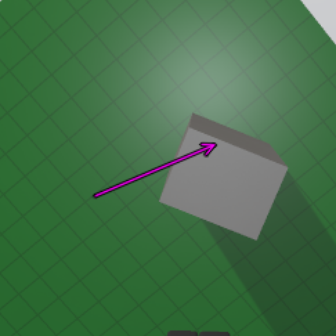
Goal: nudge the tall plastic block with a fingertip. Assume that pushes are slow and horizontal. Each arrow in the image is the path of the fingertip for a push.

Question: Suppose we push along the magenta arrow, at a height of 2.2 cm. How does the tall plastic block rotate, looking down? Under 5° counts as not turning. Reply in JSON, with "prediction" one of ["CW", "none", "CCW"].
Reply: {"prediction": "CW"}
